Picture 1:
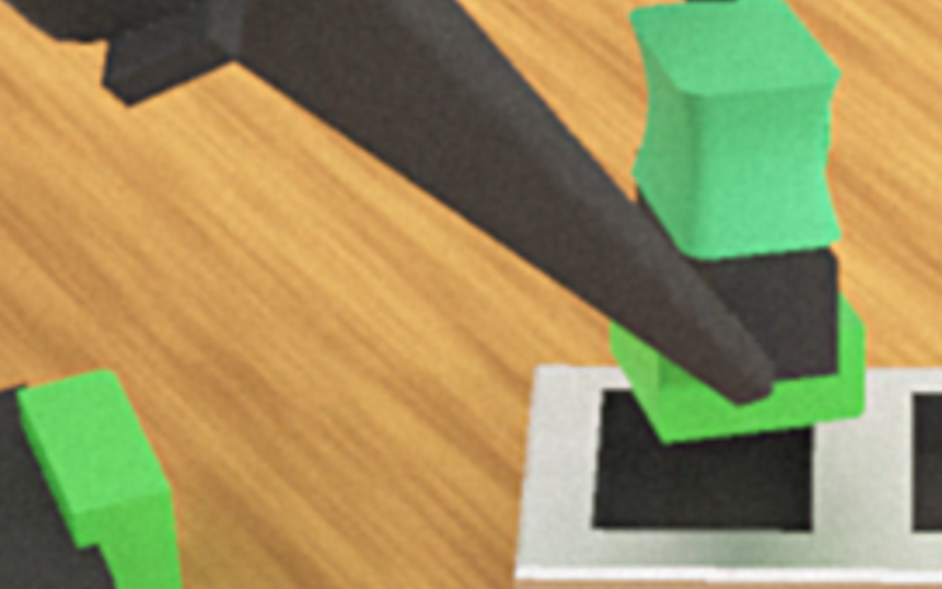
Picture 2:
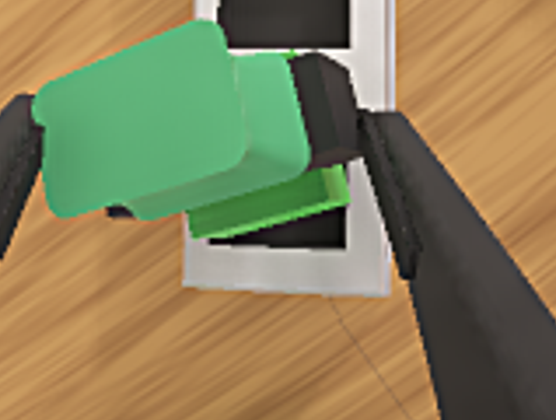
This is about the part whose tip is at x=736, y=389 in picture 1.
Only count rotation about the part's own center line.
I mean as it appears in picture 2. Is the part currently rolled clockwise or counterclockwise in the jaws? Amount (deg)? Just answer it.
counterclockwise, 17°
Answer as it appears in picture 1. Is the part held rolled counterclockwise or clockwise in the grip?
counterclockwise
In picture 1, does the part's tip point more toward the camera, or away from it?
away
